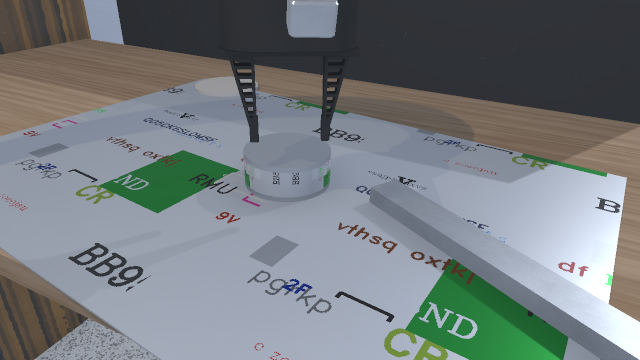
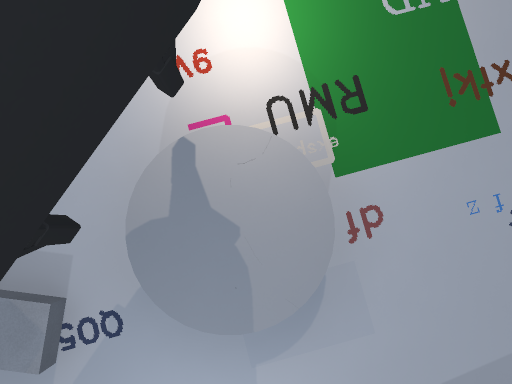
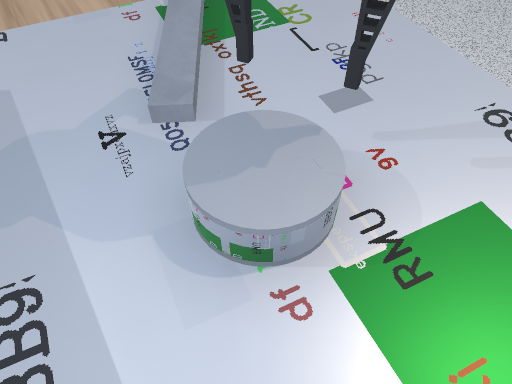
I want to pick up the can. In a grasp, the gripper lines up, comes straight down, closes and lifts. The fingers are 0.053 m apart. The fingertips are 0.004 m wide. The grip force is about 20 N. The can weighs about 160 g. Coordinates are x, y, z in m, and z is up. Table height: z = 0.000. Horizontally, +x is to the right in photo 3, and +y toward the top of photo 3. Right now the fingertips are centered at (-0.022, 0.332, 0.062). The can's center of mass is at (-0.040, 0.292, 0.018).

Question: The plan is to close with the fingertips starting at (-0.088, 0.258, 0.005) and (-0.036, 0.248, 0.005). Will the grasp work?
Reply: No
